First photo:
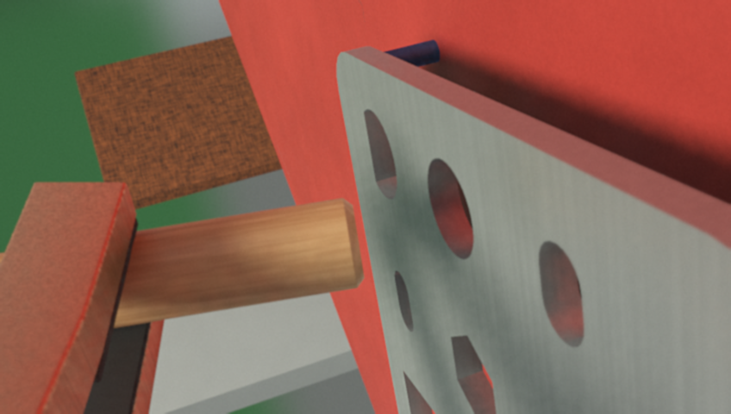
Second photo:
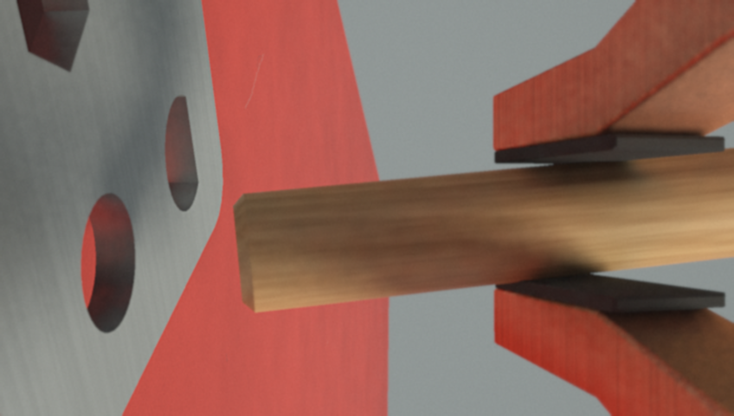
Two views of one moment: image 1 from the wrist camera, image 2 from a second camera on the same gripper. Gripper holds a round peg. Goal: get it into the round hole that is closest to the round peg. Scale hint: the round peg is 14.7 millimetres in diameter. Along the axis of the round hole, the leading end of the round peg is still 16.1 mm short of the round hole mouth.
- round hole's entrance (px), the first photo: [449, 208]
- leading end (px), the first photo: [358, 241]
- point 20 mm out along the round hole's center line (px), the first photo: [335, 243]
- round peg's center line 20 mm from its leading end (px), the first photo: [235, 261]
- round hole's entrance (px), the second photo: [110, 262]
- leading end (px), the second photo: [237, 254]
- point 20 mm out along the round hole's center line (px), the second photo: [269, 262]
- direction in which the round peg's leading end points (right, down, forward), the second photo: [-0.98, 0.10, -0.16]
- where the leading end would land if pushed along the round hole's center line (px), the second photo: [110, 254]
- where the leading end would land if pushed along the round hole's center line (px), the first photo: [449, 213]

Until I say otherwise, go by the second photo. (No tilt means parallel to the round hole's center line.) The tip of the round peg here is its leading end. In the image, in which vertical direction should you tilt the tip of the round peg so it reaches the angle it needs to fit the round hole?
Up

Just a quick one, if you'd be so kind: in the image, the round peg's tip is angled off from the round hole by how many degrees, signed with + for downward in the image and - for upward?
+6°

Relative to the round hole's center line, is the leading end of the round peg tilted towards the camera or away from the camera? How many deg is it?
14° towards

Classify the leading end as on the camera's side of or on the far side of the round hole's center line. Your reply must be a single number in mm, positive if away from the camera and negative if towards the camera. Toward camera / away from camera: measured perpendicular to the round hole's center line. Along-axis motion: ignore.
0

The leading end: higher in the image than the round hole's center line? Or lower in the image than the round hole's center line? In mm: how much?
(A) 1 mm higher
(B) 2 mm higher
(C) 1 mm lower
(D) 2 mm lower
A

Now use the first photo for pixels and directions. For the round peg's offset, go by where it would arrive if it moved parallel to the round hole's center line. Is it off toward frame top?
No

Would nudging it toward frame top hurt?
No
